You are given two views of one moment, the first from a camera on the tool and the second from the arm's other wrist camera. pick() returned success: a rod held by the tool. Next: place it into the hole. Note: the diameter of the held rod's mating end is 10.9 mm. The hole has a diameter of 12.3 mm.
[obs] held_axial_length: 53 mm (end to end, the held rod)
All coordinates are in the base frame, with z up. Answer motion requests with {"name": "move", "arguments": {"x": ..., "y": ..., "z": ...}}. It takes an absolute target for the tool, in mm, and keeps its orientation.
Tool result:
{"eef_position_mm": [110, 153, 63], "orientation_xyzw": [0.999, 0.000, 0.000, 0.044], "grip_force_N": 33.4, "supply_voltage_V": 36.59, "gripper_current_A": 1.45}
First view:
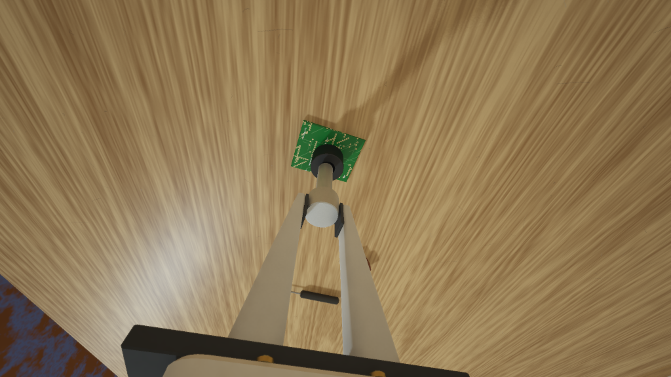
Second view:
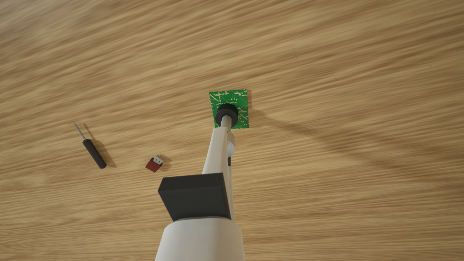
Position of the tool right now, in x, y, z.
[110, 153, 63]
